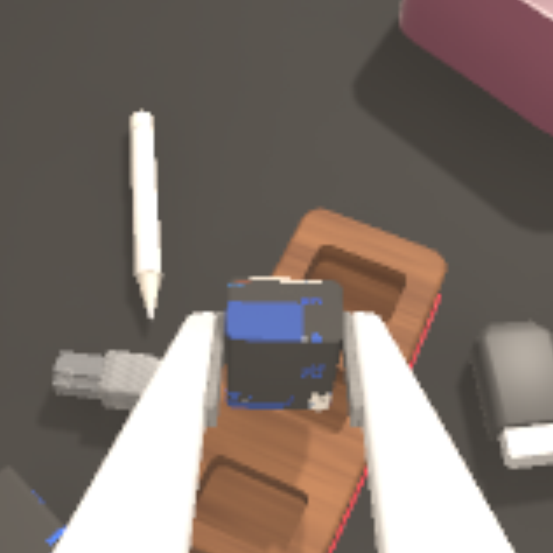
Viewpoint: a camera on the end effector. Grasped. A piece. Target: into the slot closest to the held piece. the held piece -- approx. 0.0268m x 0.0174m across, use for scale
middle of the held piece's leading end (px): [277, 380]
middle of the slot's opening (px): [303, 388]
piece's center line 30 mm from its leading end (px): [284, 315]
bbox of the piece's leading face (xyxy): [225, 350, 330, 411]
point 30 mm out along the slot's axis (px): [306, 340]
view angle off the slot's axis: 22°
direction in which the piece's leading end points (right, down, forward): [-0.06, 0.58, 0.81]
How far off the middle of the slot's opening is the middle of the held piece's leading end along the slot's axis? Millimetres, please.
Can't tell exactly from this far: roughly 0 to 24 mm. A closer look would help.
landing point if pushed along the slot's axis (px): [278, 393]
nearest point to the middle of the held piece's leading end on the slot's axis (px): [304, 375]
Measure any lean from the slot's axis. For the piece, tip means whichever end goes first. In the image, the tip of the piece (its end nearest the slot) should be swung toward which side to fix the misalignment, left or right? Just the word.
right
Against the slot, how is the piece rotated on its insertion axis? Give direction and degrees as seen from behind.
Anticlockwise 24°
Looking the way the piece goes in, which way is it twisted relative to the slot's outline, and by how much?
Counterclockwise, 24°
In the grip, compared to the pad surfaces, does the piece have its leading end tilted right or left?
left
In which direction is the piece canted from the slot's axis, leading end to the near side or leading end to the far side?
near side
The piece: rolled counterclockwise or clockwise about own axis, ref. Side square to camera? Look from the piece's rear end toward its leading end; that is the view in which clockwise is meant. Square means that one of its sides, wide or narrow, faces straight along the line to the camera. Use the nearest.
counterclockwise
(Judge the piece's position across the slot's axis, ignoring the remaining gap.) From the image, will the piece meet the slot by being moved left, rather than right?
No
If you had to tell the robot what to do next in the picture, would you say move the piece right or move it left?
I'd say move it right.
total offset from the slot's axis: 7 mm
